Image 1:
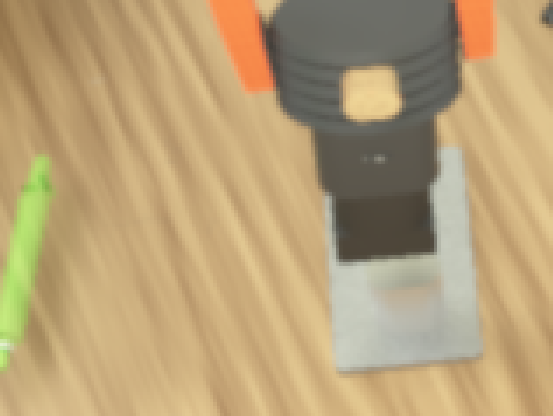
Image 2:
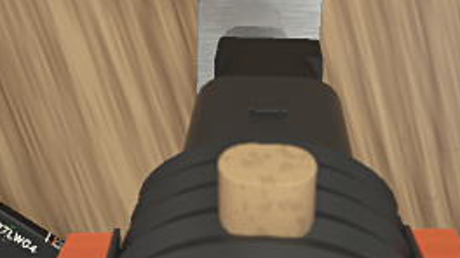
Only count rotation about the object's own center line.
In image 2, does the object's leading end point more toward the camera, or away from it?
Away
